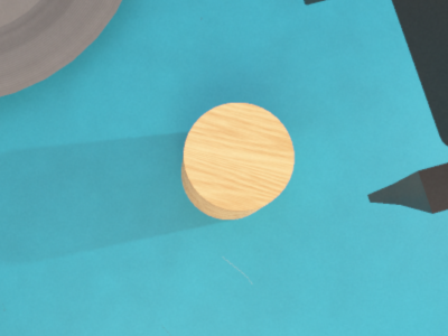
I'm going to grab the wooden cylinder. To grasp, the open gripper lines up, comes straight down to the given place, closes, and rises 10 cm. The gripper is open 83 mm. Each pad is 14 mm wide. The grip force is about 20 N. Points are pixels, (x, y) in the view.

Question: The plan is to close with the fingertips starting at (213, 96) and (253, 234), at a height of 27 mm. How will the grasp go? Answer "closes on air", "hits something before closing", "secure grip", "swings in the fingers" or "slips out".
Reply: secure grip
